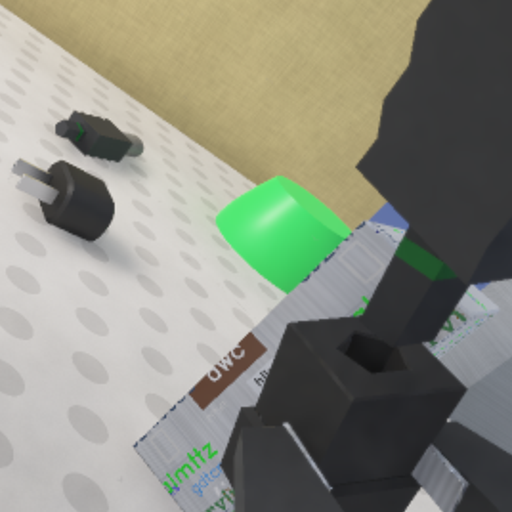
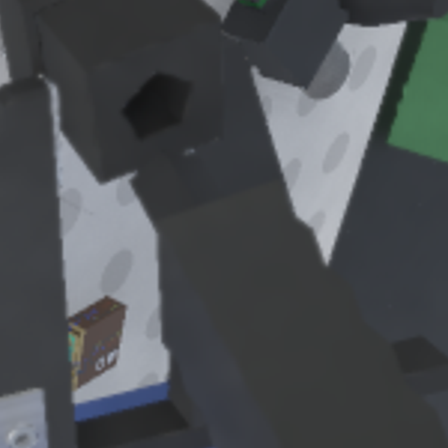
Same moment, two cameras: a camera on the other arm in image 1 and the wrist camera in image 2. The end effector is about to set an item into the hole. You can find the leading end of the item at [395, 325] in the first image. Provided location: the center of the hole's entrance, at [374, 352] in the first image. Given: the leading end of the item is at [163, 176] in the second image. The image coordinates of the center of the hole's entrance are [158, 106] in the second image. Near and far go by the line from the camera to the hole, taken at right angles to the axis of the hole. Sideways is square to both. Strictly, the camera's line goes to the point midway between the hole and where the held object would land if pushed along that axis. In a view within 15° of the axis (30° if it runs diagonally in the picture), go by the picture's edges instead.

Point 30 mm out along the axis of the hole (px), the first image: [480, 144]
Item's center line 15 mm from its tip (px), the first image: [452, 228]
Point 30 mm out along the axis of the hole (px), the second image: [273, 235]
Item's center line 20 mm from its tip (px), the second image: [226, 285]
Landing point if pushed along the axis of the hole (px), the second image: [136, 143]
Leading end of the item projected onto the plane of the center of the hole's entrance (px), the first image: [370, 373]

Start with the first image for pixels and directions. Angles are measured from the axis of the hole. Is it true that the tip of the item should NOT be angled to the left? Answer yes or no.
yes

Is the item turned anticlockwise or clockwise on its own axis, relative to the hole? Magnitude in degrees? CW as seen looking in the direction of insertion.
0°

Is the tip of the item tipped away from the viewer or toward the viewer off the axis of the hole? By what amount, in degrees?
7° away

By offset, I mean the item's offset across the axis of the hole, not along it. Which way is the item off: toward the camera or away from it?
Toward the camera, 5.4 mm.

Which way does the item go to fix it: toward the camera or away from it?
Away from the camera, 5.4 mm.

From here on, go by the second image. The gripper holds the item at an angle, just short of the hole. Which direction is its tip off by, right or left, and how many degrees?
Right, 6 degrees

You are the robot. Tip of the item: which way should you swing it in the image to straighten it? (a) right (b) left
b

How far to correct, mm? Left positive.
-4.9 mm
